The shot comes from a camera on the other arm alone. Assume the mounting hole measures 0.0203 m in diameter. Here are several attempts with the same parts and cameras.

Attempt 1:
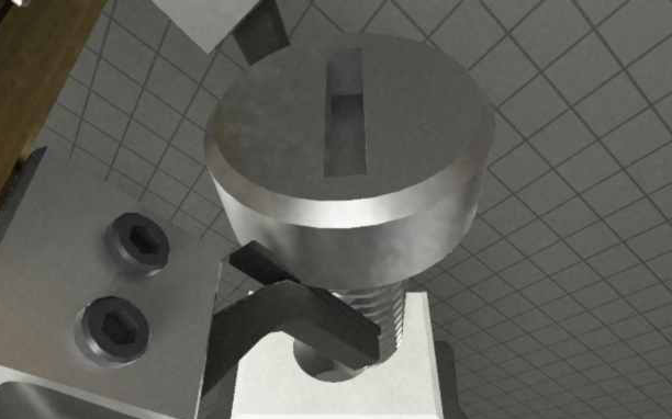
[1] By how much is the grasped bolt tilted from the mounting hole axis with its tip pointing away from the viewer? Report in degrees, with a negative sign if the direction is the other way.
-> 4

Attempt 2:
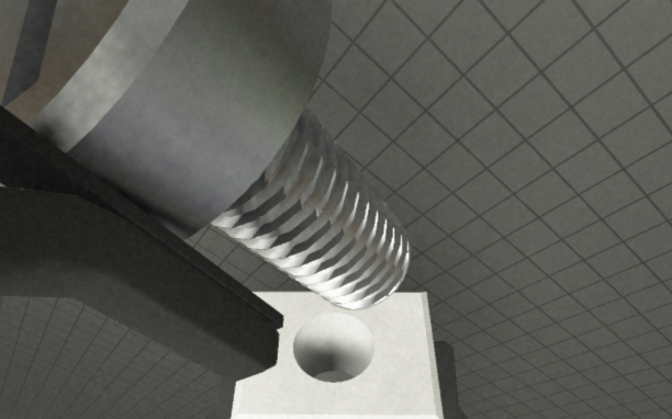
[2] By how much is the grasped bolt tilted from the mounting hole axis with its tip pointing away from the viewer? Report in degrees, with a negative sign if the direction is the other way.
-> 16

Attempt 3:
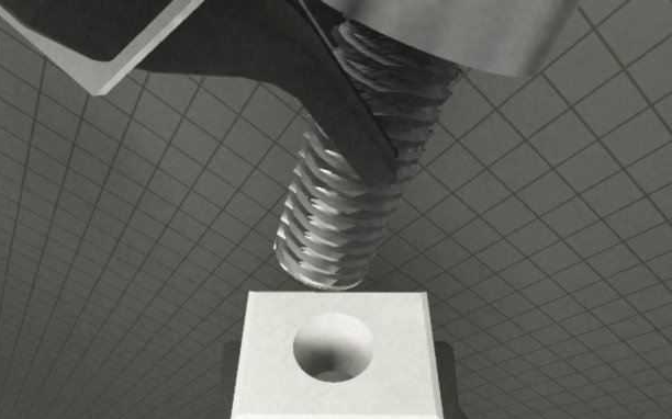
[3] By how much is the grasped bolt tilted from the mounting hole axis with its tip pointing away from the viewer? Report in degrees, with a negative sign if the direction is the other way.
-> -8

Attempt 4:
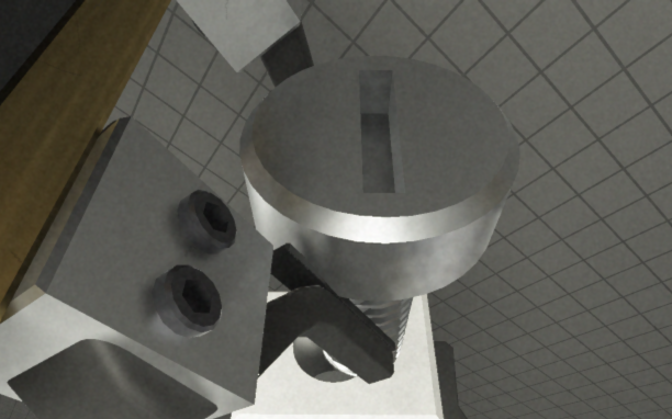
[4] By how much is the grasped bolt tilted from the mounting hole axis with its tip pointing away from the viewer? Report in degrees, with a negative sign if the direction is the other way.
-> 3

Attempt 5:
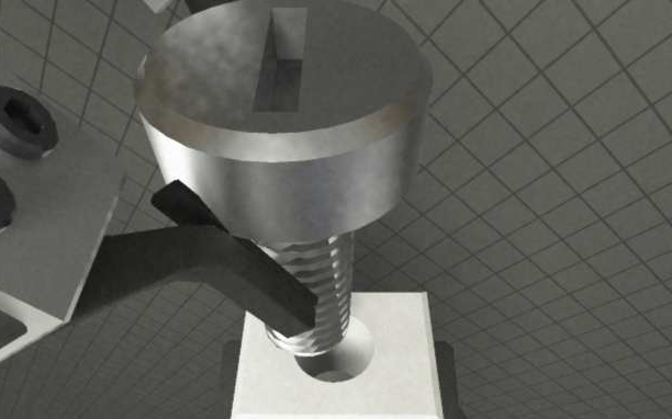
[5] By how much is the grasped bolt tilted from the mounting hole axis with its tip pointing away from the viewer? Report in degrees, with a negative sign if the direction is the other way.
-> 0

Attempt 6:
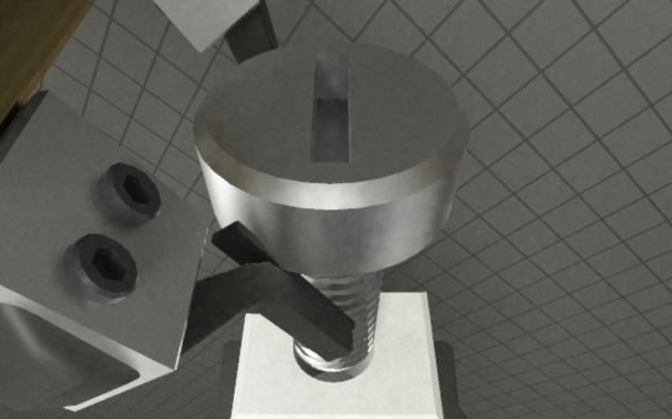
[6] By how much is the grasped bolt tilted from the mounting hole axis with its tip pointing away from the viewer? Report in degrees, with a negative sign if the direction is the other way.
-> 0
